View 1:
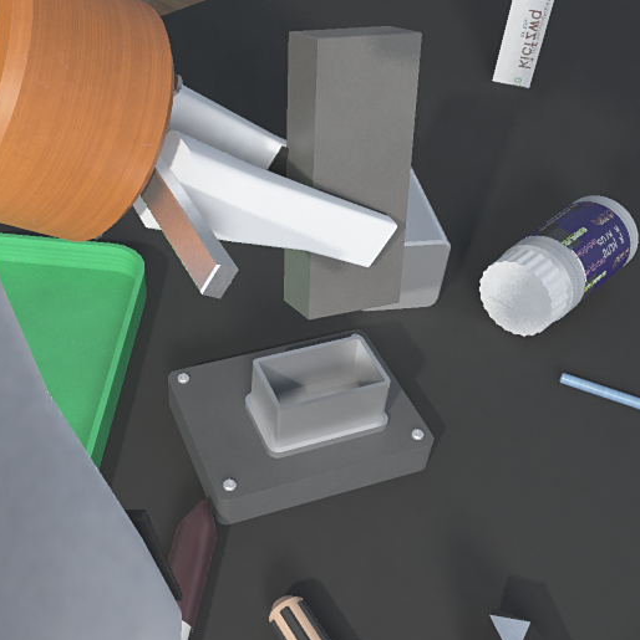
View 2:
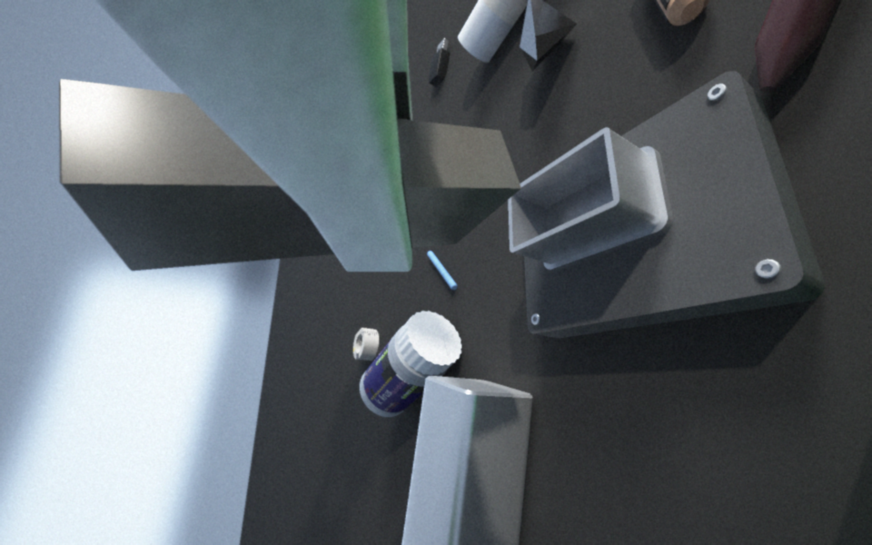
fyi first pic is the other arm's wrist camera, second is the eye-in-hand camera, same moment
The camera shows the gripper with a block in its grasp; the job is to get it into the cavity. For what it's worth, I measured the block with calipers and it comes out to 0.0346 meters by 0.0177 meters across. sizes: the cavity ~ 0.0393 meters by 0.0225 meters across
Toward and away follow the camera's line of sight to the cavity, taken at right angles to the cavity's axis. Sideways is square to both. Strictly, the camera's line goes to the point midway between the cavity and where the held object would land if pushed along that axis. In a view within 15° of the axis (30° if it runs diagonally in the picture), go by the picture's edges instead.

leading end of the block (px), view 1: (341, 301)
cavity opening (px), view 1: (321, 371)
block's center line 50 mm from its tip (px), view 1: (349, 153)
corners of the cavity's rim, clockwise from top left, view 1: (257, 362), (358, 338), (385, 380), (281, 406)
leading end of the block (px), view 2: (476, 193)
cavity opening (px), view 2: (553, 196)
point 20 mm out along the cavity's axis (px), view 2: (507, 175)
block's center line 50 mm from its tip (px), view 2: (304, 193)
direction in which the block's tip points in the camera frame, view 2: [0.86, -0.11, 0.50]
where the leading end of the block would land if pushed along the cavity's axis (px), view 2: (538, 218)
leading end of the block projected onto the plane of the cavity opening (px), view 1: (333, 357)

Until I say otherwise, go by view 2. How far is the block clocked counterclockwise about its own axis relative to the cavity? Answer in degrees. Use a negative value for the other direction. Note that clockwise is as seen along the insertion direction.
+4.3

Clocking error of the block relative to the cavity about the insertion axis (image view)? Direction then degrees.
CCW 4.3 deg

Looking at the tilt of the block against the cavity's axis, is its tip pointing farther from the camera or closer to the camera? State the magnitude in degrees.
farther, 8.8°

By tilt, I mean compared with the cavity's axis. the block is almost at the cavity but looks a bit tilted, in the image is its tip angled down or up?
its tip is angled up.

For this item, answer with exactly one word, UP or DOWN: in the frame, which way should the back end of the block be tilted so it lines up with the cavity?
UP

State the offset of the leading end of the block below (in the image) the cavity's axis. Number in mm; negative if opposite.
+8.2

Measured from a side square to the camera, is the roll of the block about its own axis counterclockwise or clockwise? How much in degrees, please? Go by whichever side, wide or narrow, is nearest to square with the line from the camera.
counterclockwise, 31.1°

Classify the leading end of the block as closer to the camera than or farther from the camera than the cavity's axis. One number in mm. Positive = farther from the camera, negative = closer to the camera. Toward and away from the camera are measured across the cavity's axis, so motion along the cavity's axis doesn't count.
+1.8

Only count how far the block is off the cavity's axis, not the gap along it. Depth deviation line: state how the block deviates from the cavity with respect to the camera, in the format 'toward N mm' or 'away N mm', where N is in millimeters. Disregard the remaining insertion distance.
away 1.8 mm
